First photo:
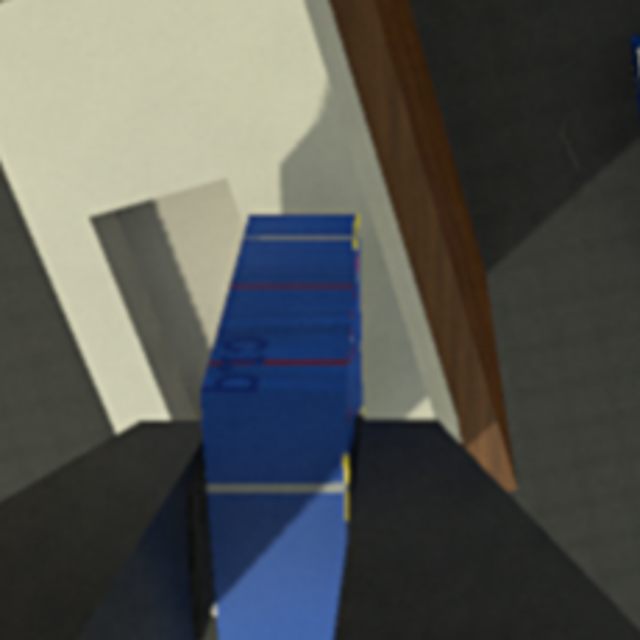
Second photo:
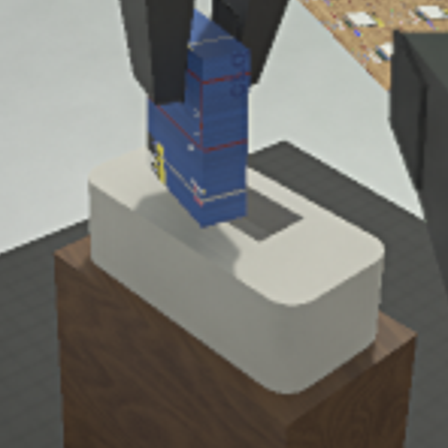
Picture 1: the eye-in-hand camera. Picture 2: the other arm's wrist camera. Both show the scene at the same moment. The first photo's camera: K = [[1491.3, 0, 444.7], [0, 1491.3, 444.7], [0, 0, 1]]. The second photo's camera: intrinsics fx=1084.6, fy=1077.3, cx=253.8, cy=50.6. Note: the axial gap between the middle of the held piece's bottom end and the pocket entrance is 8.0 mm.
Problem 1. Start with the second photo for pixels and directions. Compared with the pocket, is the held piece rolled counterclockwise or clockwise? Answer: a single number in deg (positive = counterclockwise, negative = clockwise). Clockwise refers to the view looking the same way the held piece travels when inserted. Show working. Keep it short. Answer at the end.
Across its leading end, its midline runs from (173, 195) to (215, 184)
Matched to the pocket, that would run from (177, 198) to (212, 182)
So it's rolled about 16° clockwise
So: -16

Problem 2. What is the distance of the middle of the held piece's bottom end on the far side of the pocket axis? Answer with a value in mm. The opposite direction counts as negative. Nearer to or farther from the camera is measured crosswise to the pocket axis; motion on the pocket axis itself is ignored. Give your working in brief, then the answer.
The second photo: leading end at (194, 190), pocket at (231, 200)
The first photo: leading end at (309, 354), pocket at (213, 345)
Let g be the gap along the axis, d the offset away from the second photo's camera, and s the offset to the right in the second photo
s ≈ -10.5 mm
In the second photo it looks 2.5 mm out along the axis: 0.84 g + 0.54 d + 0.01 s = 2.5
In the first photo it looks -2.3 mm out along the axis: 0.41 g + 0.9 d - 0.14 s = -2.3
Solving: g = 8.2 mm, d = -7.9 mm
So: -7.9

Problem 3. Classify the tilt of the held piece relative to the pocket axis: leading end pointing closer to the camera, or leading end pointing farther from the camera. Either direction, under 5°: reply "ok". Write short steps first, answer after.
Leading end at (194, 190)
30 mm back along its center line: (195, 95)
If it were straight, that would be at (195, 95)
The difference has a component of 0.4 px farther from the camera
At about 1.67 px/mm, that's 0.4 / 1.67 = 0.2 mm
Its rear end leans asin(0.2 / 30) = 0° that way
So: ok
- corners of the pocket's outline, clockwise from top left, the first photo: (88, 216), (226, 177), (328, 463), (202, 497)
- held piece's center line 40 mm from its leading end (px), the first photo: (288, 515)
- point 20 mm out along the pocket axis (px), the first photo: (194, 411)
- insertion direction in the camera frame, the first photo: [-0.03, -0.45, 0.89]
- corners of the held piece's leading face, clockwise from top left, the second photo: (147, 166), (188, 156), (245, 216), (202, 228)
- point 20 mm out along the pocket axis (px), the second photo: (233, 140)
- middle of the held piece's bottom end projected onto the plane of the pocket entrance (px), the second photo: (194, 214)
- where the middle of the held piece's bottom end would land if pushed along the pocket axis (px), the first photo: (312, 330)

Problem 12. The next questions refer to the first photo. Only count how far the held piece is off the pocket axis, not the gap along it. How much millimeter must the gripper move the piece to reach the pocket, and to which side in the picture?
12.0 mm to the left

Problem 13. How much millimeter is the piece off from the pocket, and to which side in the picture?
12.0 mm to the right
